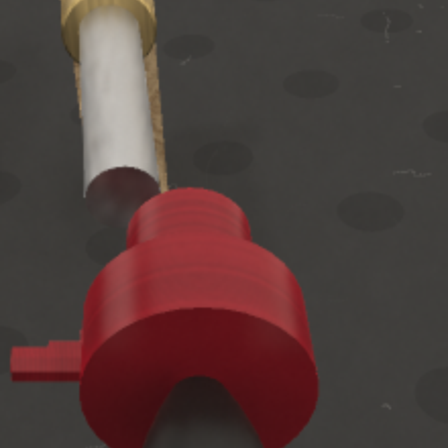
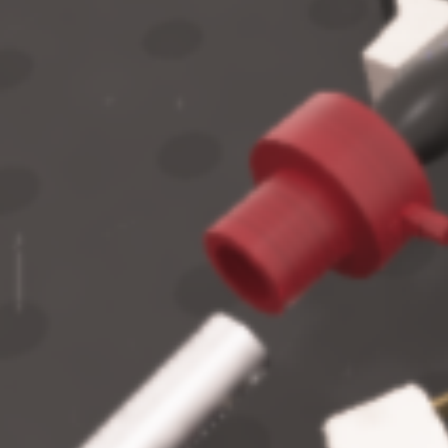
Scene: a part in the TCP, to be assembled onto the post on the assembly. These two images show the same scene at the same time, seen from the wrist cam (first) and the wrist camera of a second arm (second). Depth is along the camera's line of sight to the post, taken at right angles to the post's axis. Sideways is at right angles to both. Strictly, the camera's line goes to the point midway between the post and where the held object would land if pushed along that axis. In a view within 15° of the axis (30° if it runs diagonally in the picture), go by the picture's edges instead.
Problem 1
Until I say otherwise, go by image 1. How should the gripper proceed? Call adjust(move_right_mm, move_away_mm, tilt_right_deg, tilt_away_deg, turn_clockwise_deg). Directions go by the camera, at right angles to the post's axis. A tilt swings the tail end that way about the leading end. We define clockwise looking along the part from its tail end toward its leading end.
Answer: adjust(-9.3, -0.2, 3, 0, 0)
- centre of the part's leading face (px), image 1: (188, 236)
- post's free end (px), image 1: (123, 197)
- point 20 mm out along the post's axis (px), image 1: (129, 279)
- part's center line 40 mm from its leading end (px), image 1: (201, 442)
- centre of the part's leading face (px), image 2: (242, 274)
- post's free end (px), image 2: (240, 342)
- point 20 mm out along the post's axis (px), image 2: (317, 263)
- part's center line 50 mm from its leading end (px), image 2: (429, 109)
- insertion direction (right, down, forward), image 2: [-0.55, 0.68, -0.48]
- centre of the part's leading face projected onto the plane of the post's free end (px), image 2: (198, 318)
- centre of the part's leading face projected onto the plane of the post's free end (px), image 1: (181, 191)
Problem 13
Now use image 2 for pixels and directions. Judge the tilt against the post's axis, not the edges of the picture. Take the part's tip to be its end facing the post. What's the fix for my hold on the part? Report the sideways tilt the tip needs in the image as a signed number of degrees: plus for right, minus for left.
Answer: 3°
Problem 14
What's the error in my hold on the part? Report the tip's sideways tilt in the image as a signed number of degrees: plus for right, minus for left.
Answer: -3°
